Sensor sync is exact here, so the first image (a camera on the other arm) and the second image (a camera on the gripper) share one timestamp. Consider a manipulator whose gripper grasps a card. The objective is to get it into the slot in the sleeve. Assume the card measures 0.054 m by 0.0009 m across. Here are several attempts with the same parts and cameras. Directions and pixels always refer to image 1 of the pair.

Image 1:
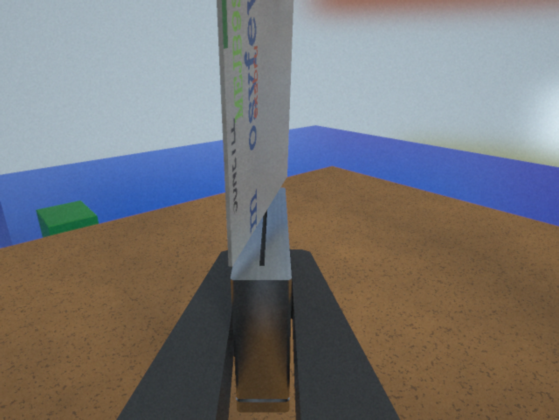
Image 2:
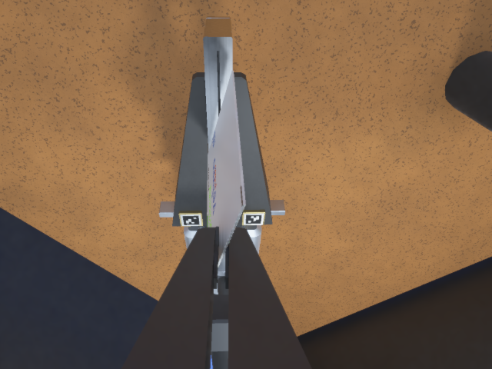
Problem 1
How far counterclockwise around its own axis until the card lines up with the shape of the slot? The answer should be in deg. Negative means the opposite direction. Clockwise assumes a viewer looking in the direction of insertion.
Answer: +15
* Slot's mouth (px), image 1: [264, 221]
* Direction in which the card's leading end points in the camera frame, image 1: [-0.02, 0.88, 0.48]

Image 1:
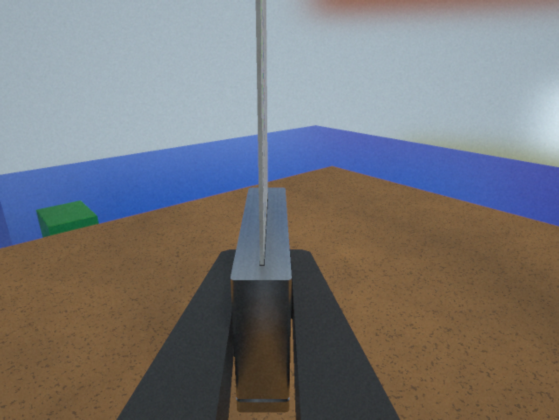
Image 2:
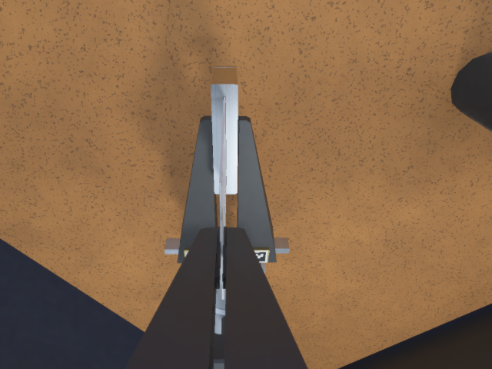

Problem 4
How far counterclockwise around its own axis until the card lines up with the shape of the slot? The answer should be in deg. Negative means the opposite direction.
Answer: 0
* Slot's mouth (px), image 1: [264, 221]
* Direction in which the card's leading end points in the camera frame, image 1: [0.00, 0.93, 0.37]

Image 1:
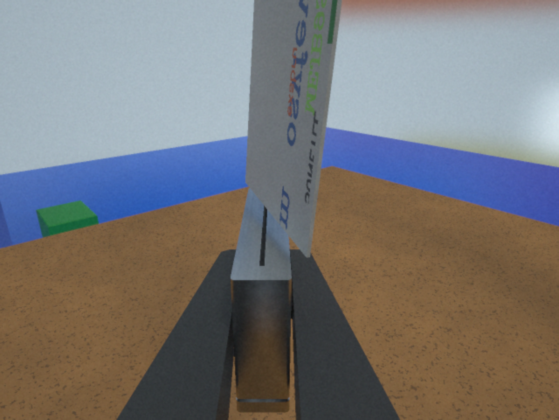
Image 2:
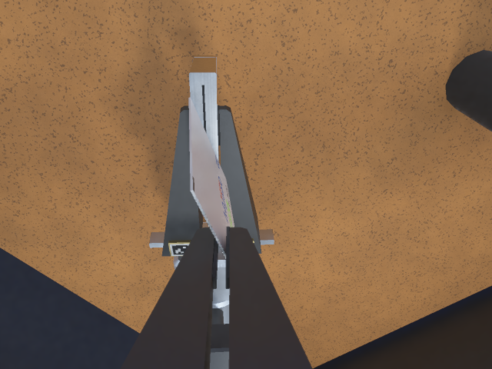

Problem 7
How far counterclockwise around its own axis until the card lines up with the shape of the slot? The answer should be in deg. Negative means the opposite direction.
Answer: -19
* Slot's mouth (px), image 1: [264, 221]
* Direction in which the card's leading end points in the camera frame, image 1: [-0.08, 0.92, 0.39]

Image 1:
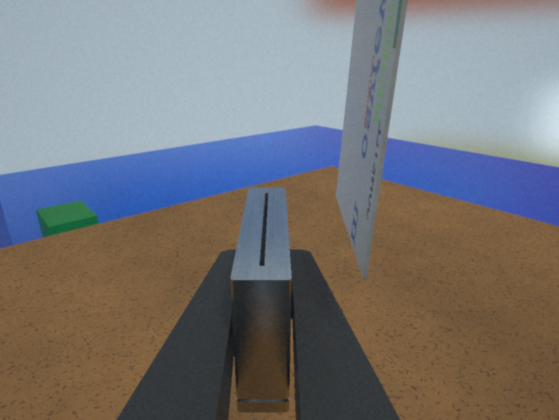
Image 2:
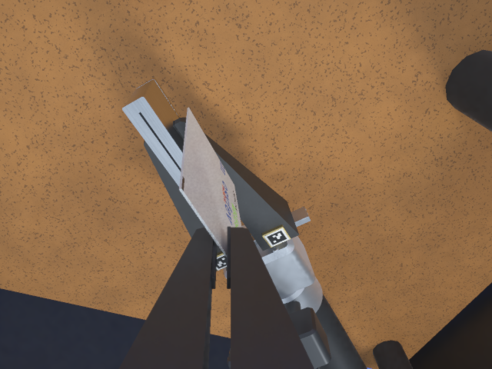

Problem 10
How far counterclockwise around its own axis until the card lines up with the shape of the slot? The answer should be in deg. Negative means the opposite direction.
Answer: +2
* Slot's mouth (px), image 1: [264, 221]
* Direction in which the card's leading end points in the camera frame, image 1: [-0.04, 0.93, 0.37]

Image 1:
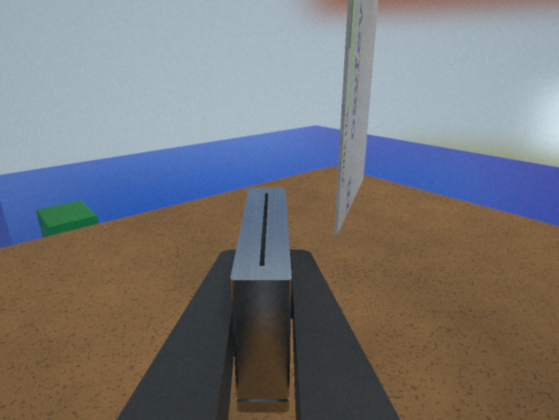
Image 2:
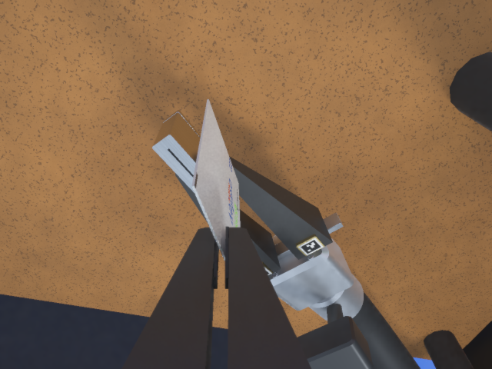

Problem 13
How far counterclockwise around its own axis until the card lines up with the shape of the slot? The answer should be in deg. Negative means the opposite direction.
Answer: +19
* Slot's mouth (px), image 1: [264, 221]
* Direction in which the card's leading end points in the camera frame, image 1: [0.00, 0.93, 0.37]
